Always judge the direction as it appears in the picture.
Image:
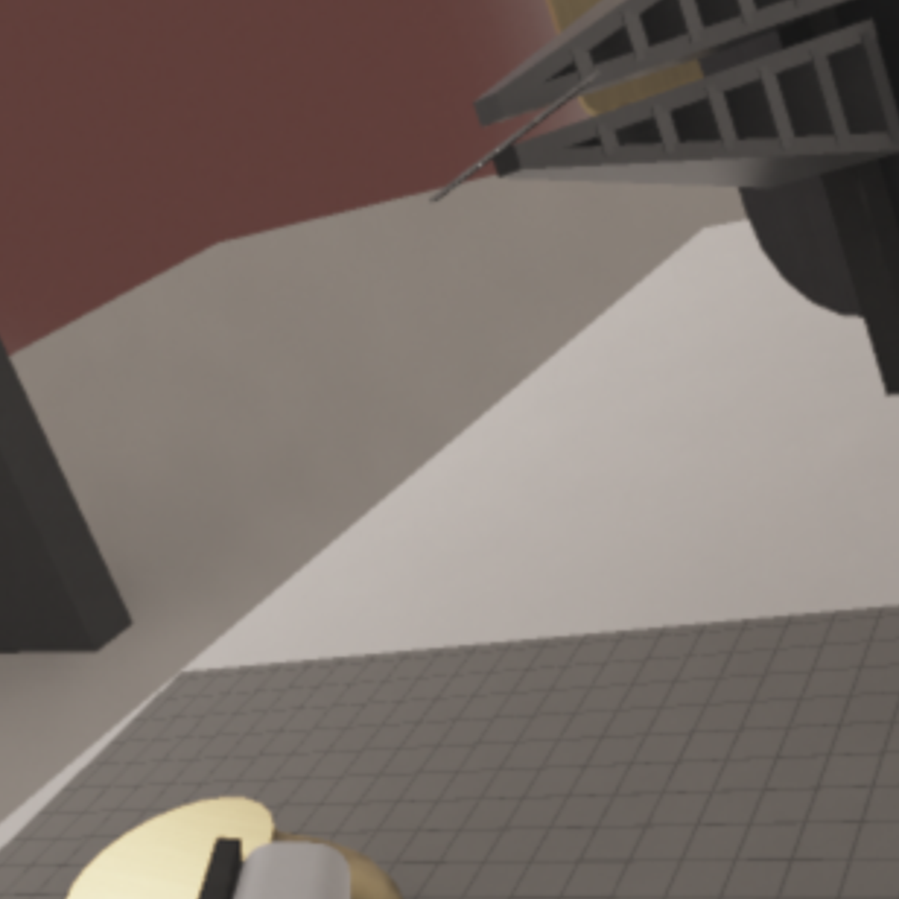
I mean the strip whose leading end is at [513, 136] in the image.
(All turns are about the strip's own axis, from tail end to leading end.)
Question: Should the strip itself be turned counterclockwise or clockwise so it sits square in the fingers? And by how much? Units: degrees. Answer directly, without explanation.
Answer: clockwise, 17 degrees
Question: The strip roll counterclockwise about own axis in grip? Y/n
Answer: yes
